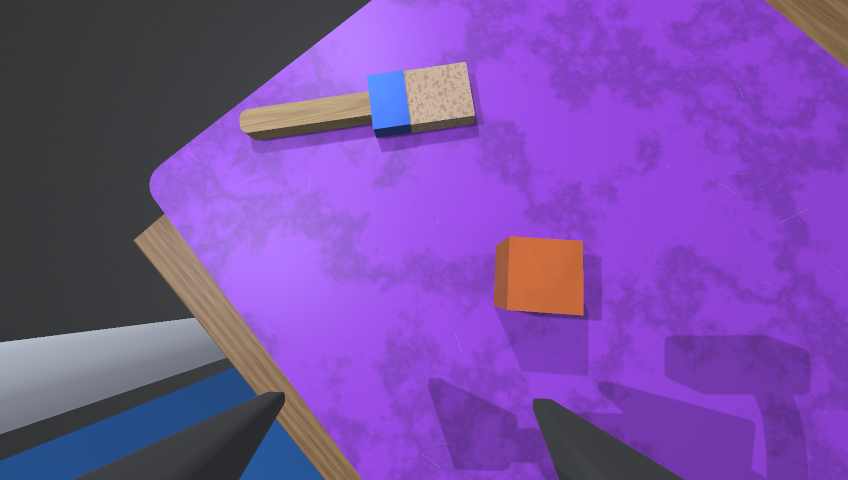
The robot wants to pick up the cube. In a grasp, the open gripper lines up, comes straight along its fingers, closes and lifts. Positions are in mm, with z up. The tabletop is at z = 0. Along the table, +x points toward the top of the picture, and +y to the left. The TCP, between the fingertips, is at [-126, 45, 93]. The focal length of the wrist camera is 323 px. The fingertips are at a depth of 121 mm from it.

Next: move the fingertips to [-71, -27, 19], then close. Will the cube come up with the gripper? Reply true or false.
true
